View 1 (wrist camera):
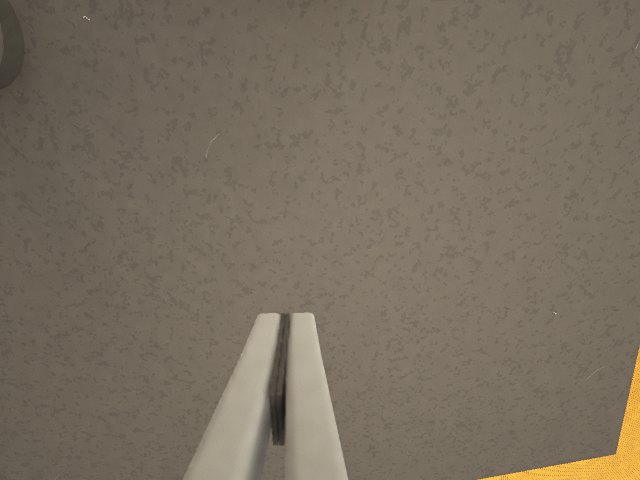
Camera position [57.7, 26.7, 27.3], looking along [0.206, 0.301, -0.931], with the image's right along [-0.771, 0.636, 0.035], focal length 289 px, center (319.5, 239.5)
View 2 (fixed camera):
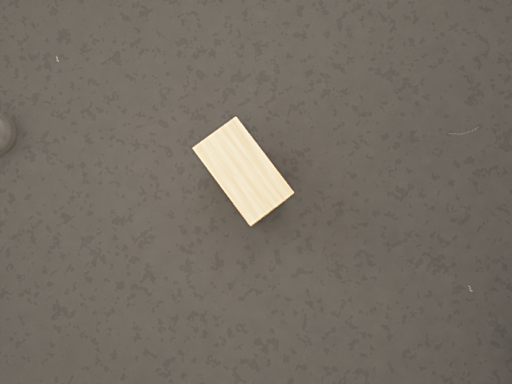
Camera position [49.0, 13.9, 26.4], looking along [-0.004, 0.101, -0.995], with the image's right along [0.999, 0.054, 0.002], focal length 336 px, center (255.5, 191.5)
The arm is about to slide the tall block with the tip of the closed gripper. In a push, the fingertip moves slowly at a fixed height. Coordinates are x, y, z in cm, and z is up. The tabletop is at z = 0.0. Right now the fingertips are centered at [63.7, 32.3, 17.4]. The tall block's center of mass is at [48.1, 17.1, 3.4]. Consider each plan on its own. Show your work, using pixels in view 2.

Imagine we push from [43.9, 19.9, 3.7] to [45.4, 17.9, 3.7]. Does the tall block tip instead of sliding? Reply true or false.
Center of mass: [244, 178]
Path: [185, 134] to [205, 163]
The push is 3.7 cm up, and the edge of the base is 3.0 cm past the center of mass.
Tipping takes table friction over about 0.8, and most tables have less.
Answer: false

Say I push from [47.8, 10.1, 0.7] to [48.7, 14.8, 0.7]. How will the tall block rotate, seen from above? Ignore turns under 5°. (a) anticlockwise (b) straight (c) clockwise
Center of mass: [244, 178]
Path: [236, 275] to [251, 213]
Looking along the push, its line passes 1.0 cm right of the center of mass.
Pushing on the right turns it counterclockwise.
Answer: a
